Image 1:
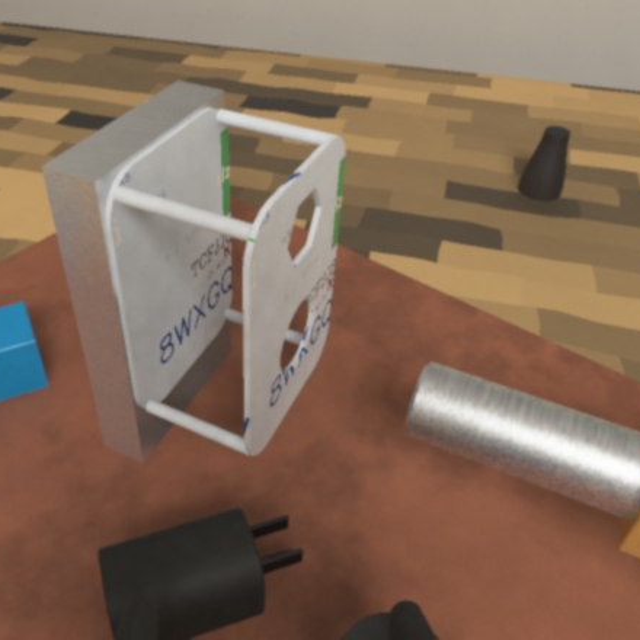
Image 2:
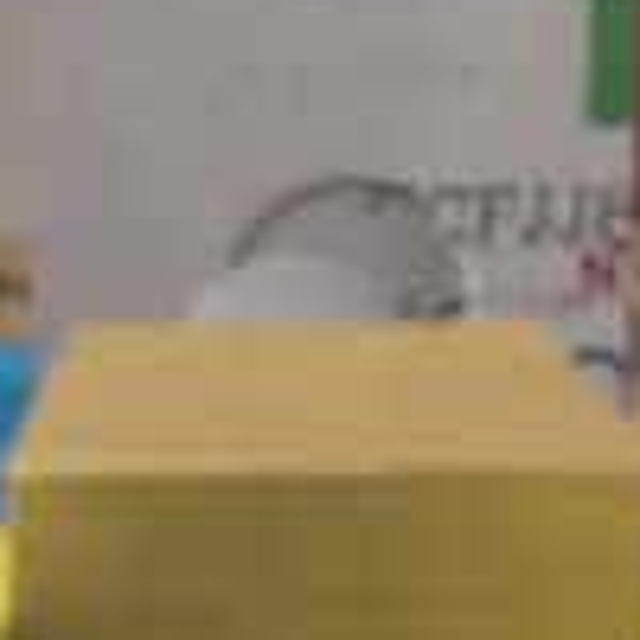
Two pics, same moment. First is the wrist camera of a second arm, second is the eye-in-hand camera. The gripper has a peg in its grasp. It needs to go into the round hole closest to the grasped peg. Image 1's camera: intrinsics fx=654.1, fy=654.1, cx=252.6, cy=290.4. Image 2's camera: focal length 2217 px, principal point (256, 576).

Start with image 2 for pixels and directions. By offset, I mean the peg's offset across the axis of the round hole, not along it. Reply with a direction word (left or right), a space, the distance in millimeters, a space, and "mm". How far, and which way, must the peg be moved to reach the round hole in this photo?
right 7.7 mm

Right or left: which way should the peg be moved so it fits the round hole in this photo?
right

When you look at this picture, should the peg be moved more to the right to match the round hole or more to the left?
right
